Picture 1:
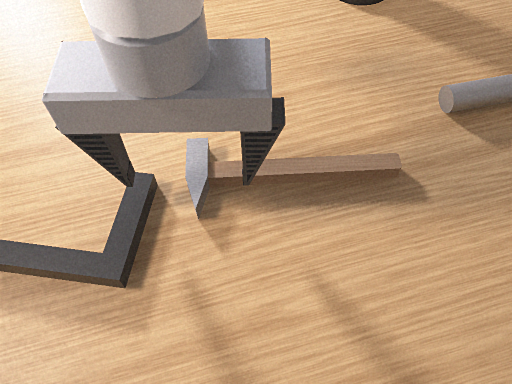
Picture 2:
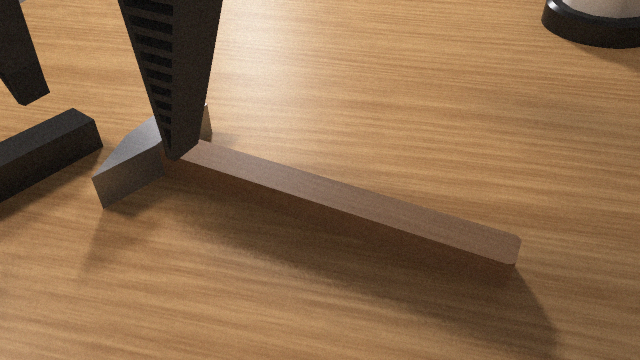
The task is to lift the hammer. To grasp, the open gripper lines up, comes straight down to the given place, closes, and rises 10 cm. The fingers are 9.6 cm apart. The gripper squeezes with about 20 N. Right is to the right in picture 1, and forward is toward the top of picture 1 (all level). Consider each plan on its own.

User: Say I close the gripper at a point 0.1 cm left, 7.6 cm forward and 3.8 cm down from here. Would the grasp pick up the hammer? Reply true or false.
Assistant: false

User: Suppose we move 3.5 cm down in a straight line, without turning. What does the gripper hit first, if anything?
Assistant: The L-shaped piece

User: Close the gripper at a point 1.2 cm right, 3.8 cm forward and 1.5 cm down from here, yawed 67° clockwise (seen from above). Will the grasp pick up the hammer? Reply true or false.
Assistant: false

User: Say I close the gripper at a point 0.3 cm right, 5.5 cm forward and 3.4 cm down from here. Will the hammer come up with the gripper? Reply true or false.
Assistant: true

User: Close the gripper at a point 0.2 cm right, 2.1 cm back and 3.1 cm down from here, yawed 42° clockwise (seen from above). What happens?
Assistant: A finger hits the L-shaped piece on the way in.

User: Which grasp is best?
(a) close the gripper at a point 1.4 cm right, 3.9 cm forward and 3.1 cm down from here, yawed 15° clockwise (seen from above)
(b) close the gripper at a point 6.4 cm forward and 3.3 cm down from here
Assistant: (b)

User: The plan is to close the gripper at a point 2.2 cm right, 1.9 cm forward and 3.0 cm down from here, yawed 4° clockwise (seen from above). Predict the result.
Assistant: A finger hits the hammer on the way in.

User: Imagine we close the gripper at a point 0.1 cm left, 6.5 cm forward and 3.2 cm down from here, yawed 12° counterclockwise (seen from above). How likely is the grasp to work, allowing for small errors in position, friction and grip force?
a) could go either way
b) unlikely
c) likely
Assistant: a
